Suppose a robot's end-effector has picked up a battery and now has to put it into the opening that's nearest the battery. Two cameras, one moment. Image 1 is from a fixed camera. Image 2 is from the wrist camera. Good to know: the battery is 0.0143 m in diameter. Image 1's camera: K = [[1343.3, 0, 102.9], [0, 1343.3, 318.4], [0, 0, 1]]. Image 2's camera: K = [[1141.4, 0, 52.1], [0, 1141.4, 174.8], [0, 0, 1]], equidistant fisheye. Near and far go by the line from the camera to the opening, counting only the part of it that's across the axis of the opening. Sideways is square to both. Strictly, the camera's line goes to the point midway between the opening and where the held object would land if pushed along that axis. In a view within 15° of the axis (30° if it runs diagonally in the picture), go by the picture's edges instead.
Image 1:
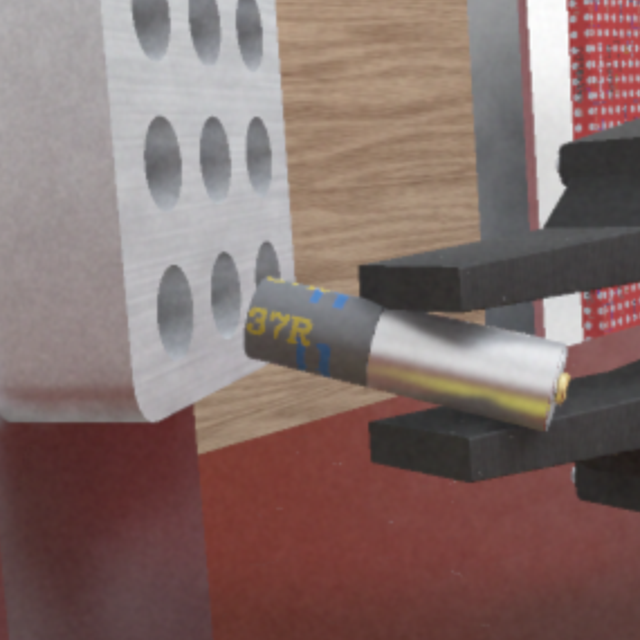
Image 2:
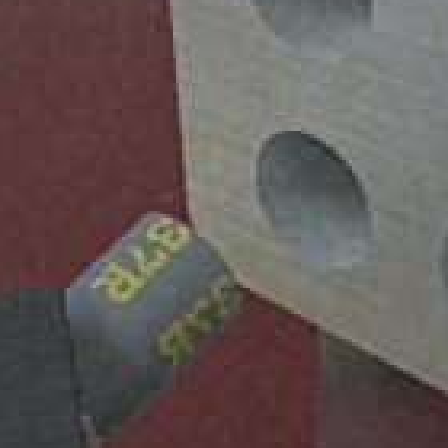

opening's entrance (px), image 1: [175, 312]
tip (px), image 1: [256, 317]
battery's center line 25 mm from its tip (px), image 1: [400, 351]
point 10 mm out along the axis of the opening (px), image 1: [228, 310]
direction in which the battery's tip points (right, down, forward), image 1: [-0.90, -0.22, 0.37]
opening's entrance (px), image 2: [311, 201]
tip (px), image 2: [193, 263]
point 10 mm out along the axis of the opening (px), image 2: [251, 240]
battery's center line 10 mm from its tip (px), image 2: [129, 325]
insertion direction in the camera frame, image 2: [0.77, -0.40, 0.49]
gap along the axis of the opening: 1.6 cm
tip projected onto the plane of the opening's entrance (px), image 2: [292, 200]
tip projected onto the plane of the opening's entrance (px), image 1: [170, 320]
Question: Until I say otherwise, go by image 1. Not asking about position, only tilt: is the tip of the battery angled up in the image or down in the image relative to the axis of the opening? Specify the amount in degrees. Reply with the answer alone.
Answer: 15° up
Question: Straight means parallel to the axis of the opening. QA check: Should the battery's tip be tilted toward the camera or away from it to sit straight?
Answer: The tip should be tilted 3° away from the camera.
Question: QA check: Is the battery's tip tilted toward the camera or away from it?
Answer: The tip is tilted 3° toward the camera.
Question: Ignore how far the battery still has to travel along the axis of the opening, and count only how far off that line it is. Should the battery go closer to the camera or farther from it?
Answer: Farther
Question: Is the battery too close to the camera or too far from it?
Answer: Too close
